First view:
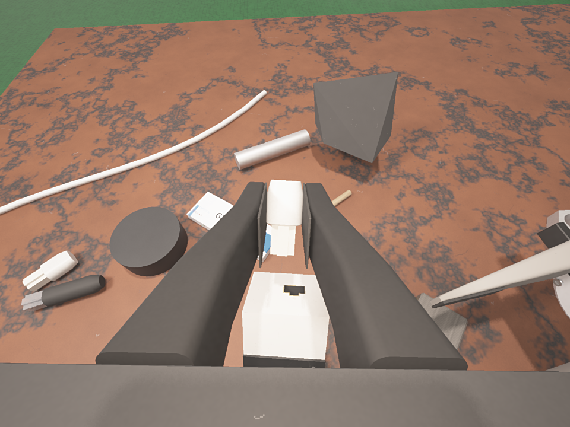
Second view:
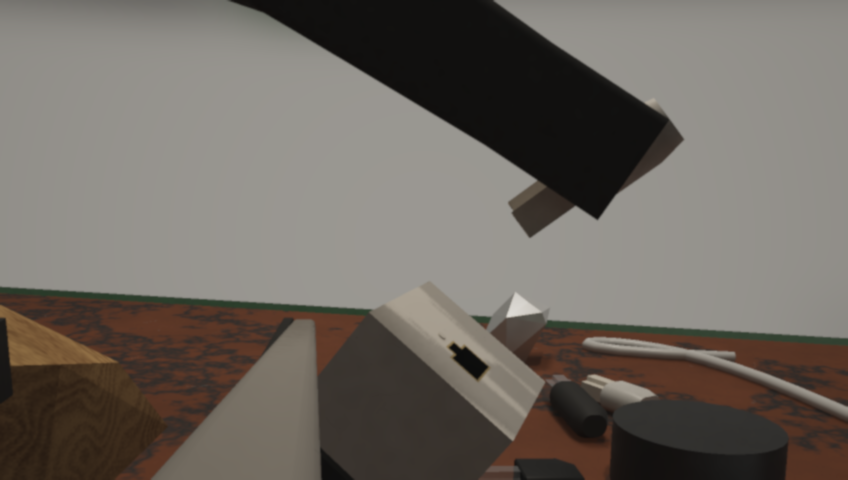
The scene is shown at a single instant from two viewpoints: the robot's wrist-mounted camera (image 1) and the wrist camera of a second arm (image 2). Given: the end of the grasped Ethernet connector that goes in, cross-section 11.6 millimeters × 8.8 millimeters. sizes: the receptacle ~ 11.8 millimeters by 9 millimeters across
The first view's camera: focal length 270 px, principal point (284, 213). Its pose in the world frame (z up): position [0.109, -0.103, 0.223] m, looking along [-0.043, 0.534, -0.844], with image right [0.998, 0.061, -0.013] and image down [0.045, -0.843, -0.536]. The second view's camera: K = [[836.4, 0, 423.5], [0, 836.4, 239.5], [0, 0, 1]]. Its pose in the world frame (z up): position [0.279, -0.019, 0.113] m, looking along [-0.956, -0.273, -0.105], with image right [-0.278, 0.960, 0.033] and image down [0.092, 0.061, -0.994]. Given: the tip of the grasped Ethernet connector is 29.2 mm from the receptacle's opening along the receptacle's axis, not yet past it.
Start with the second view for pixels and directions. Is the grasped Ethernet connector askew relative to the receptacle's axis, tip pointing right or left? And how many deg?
left, 15 degrees
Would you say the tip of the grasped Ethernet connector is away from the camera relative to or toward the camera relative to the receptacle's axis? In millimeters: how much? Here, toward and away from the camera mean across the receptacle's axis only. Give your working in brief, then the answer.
The second view: tip at (523, 222), receptacle at (470, 362)
The first view: tip at (282, 253), receptacle at (294, 289)
Let g be the gap along the axis, d the offset away from the second view's camera, and s the offset to the right in the second view
s ≈ -10.6 mm
In the second view it looks 29.9 mm out along the axis: 0.95 g + 0.32 d + 0.01 s = 29.9
In the first view it looks -6.9 mm across the axis (right is positive): -1.0 d - 0.05 s = -6.9
Solving: g = 29.1 mm, d = 7.4 mm
=> away, 7.4 mm
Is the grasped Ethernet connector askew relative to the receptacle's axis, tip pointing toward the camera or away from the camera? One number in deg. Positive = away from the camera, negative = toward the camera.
2
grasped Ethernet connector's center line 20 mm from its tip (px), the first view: (284, 213)
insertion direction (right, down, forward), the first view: [-0.03, 0.94, 0.35]
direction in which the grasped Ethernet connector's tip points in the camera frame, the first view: [-0.05, 0.99, 0.11]
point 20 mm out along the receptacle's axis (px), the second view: (530, 292)
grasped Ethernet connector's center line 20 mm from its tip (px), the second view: (601, 166)
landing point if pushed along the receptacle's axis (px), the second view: (440, 322)
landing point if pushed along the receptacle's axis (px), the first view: (280, 301)
